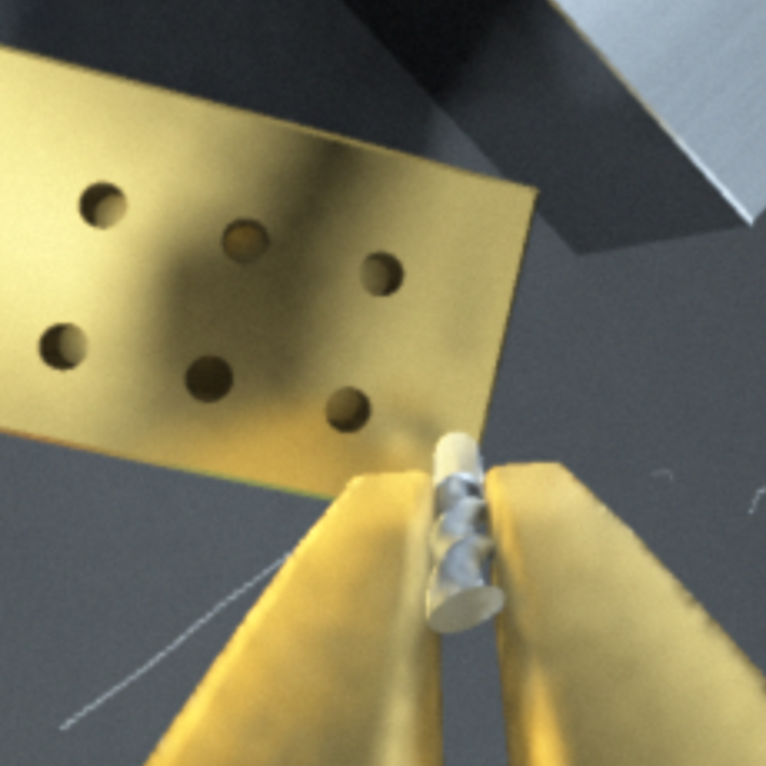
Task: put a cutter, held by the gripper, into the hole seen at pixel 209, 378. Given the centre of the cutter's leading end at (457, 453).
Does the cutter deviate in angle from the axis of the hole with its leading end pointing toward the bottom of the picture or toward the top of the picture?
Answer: Up
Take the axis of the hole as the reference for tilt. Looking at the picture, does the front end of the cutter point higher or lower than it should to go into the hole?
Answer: higher
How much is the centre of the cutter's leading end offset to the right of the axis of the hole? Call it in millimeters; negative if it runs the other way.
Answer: 26.7
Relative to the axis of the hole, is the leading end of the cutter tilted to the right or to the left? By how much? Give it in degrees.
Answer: Right, 10°
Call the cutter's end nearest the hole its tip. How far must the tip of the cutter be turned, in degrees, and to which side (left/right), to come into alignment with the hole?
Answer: 10 degrees, left
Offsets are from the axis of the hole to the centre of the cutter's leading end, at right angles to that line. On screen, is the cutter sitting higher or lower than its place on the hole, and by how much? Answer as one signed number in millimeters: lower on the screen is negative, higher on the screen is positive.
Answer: -7.8 mm
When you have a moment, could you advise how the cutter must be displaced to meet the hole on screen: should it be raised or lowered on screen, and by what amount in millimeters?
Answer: Raised, 7.8 mm
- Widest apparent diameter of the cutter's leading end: 36 px
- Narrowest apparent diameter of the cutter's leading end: 35 px
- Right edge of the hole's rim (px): (233, 378)
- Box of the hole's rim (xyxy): [185, 355, 233, 402]
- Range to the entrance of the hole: 13.1 cm
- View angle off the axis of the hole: 4°
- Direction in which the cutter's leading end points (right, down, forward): [-0.03, 0.04, 1.00]
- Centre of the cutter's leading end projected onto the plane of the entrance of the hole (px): (440, 442)
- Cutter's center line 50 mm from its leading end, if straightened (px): (601, 547)
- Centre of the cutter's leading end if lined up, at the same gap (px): (206, 384)
